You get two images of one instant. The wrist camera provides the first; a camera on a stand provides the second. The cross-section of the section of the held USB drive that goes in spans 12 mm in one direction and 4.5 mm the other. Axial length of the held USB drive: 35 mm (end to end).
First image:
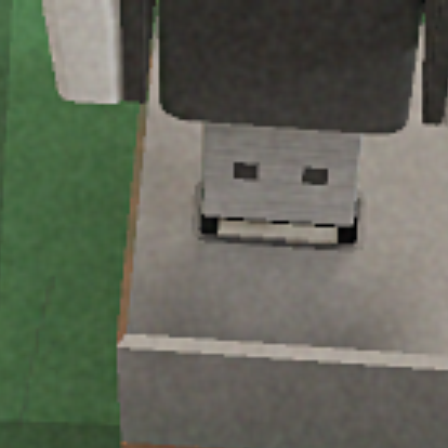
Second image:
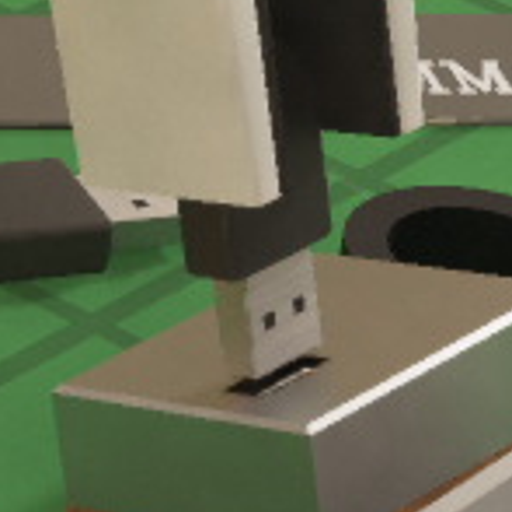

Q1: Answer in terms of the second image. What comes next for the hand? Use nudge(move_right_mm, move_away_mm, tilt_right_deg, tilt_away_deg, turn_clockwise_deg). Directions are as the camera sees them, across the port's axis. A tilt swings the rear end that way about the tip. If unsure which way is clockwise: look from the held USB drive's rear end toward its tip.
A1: nudge(0.1, 0.0, 0, 0, 0)
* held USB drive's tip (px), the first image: (279, 200)
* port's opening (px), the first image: (279, 215)
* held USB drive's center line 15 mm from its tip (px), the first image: (287, 62)
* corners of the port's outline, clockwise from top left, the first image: (202, 183), (358, 195), (356, 246), (198, 235)
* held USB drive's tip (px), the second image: (273, 360)
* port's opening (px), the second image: (276, 375)
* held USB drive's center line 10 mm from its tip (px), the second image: (262, 272)
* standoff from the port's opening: 0.0017 m
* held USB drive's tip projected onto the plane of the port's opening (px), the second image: (275, 375)
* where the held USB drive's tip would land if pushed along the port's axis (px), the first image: (278, 214)
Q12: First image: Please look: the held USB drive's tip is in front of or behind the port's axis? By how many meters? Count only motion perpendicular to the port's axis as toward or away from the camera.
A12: 0.0000 m
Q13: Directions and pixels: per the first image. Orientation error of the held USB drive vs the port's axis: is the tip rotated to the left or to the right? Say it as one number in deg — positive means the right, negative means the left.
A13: 0.0
